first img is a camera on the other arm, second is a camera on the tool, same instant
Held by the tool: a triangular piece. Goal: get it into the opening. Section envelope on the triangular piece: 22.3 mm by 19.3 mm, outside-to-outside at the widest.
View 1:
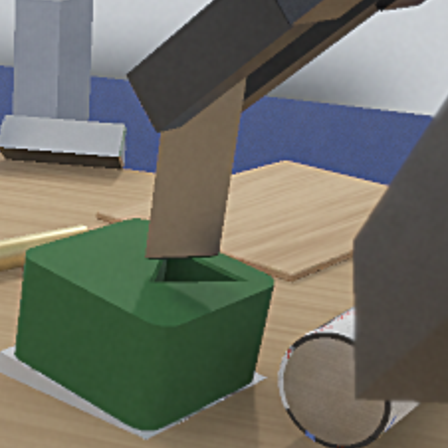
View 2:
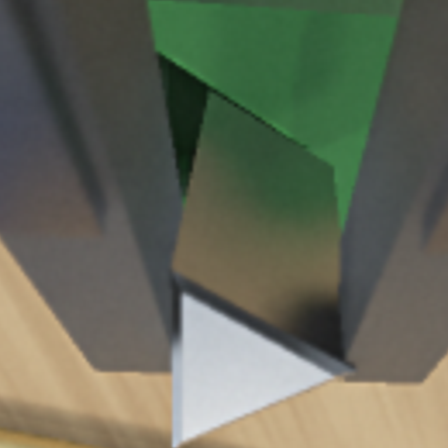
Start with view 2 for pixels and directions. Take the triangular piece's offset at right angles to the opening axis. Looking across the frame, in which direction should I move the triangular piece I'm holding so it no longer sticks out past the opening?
To the left.
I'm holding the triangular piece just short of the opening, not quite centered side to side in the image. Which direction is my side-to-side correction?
Leftward.
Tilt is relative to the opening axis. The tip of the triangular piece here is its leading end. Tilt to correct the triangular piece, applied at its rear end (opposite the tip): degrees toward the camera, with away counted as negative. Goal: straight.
2°
